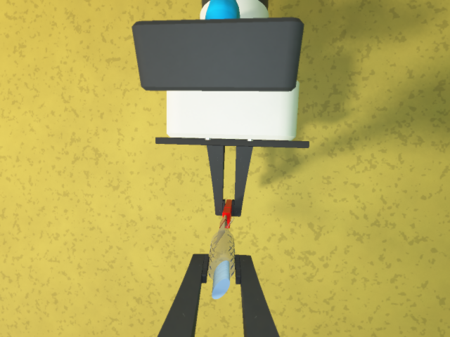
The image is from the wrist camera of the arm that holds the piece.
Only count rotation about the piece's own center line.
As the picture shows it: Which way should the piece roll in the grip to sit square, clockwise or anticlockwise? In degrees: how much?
31° anticlockwise

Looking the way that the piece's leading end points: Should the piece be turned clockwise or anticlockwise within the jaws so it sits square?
Anticlockwise

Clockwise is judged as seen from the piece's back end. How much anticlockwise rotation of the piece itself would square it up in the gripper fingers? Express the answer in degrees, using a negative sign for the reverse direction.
31

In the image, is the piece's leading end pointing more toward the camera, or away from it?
Away

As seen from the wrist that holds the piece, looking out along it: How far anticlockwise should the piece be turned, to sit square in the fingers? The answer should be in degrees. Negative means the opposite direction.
31
